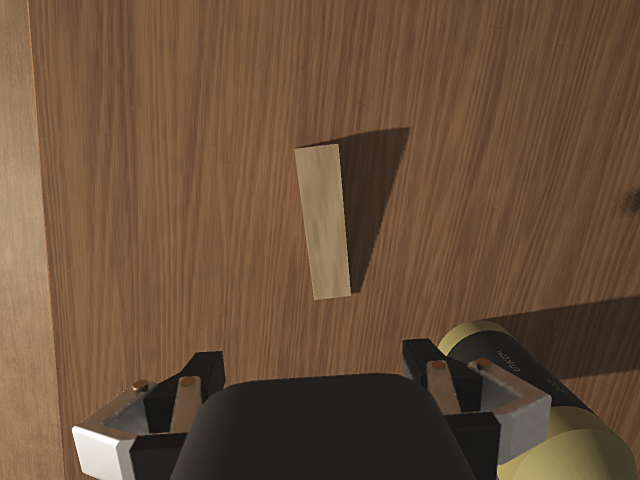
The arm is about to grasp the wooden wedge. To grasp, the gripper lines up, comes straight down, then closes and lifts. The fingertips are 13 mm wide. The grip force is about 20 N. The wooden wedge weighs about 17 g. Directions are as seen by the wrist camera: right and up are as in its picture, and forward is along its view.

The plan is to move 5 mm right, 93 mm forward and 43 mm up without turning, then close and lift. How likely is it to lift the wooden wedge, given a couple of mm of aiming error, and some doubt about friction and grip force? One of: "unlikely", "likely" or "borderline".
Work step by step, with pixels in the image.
Open fingertips: (270, 249) and (379, 243)
Their height above the table: 5 mm
Way in: clear.
The fingers overlap it by 6 mm from their tips.
Width at the pads: 24 mm
Once gripped, the pads press on it head-on.
Weight: about 17 g
Center of mass: (322, 207), 25 mm horizontally from the middle of where it's gripped
The pads can hold that.
Answer: likely

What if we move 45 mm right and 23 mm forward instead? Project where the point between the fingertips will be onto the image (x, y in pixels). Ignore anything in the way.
(416, 344)

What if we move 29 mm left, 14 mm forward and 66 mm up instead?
(245, 193)

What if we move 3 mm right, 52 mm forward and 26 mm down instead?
(320, 379)

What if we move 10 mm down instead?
(313, 385)

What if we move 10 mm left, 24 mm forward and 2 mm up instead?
(291, 340)

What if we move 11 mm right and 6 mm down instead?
(342, 375)

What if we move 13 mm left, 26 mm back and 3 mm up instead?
(271, 375)

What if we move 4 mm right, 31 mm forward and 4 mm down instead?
(323, 348)
